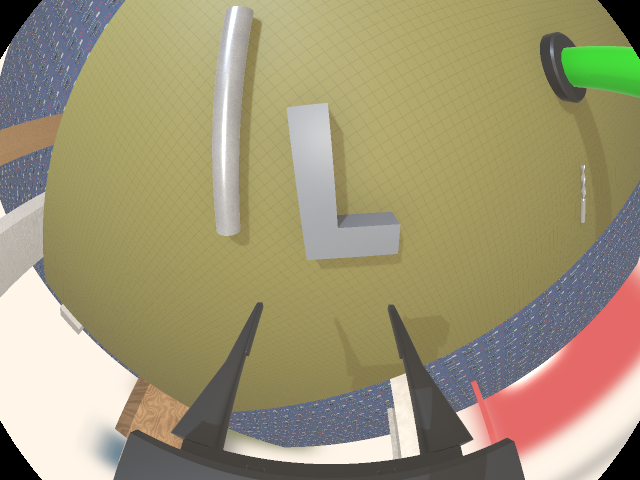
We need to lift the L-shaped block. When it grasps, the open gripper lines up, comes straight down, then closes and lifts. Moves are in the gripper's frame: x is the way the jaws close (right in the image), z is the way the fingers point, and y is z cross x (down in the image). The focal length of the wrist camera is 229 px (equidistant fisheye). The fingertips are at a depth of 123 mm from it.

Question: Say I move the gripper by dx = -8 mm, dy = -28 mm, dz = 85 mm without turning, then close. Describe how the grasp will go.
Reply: It's held firmly, and lifts cleanly.

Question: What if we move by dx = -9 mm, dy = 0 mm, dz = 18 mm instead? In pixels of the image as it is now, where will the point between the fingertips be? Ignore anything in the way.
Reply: (310, 286)

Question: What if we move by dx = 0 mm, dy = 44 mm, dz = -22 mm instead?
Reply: (323, 377)
